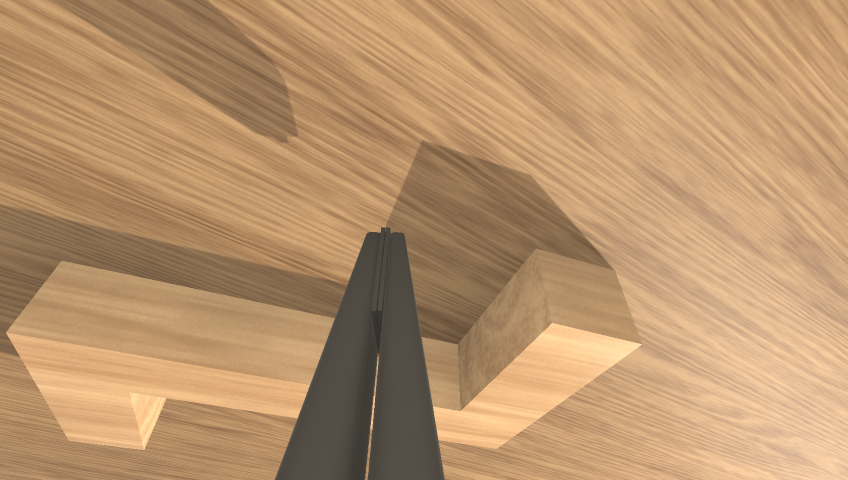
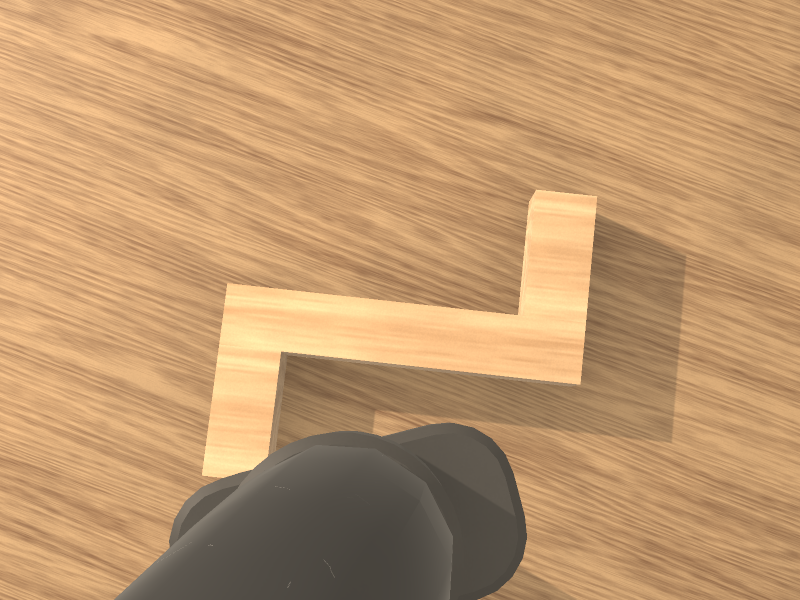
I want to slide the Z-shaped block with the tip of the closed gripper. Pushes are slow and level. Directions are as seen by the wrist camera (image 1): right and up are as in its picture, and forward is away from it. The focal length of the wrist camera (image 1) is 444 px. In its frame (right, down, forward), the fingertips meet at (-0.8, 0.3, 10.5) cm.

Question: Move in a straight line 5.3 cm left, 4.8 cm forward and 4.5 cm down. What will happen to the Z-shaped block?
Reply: It slides, and turns counterclockwise by about 10° (seen from above).

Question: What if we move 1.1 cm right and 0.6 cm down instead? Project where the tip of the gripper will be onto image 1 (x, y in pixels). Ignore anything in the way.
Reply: (435, 278)
